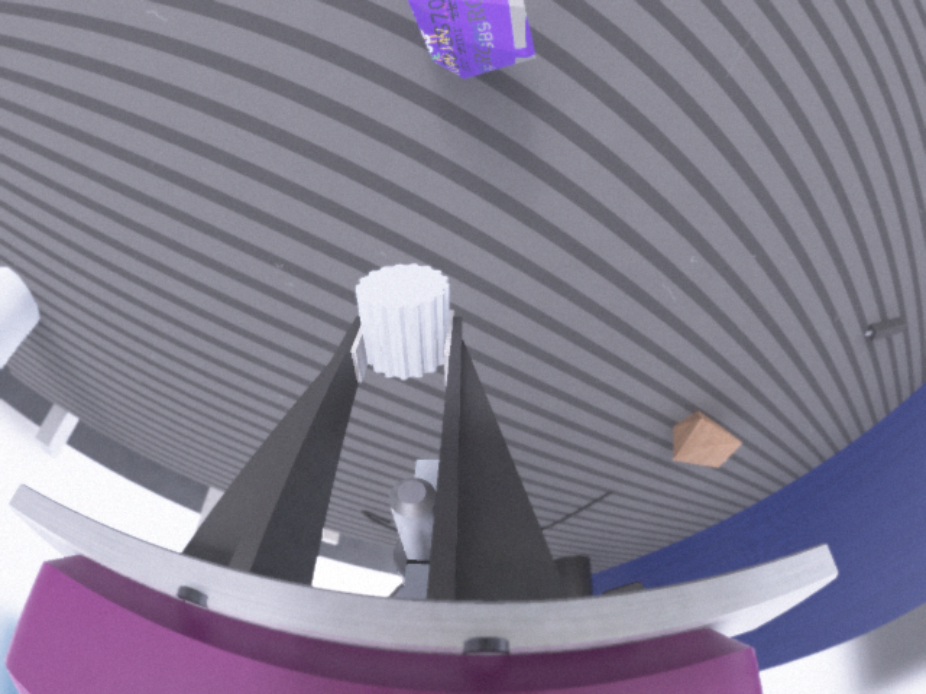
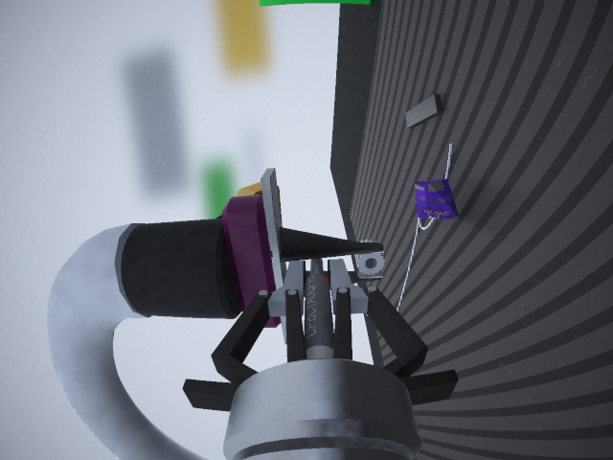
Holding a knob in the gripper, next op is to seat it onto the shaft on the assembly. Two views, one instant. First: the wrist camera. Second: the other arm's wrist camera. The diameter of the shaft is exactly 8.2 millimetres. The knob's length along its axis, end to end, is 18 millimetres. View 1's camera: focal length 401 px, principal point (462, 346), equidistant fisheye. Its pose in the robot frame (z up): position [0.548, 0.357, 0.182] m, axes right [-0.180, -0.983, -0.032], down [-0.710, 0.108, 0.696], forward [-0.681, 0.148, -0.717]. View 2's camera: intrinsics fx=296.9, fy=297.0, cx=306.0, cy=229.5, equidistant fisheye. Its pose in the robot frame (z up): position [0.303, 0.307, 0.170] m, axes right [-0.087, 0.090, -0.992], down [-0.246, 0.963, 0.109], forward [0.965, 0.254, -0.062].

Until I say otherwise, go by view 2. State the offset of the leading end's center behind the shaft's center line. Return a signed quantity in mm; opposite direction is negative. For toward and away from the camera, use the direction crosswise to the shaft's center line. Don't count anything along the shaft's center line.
11.2

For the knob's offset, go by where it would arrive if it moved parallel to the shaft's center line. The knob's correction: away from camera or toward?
Toward the camera.
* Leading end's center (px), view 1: (407, 351)
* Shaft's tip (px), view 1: (411, 492)
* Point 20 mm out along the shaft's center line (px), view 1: (396, 411)
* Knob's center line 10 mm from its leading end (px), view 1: (404, 315)
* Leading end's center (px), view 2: (371, 263)
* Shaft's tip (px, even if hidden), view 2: (316, 260)
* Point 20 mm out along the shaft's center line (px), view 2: (315, 246)
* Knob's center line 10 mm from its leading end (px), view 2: (368, 256)
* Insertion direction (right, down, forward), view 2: [-0.01, 0.42, -0.91]
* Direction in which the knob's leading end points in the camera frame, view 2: [-0.02, 0.43, -0.90]
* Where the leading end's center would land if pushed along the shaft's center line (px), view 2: (371, 263)
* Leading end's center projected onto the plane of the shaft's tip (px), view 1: (407, 352)

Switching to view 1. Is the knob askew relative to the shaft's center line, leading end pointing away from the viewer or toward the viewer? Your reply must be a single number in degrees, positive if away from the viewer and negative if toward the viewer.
0

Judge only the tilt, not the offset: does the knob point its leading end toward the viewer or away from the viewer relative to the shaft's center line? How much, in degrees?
0°
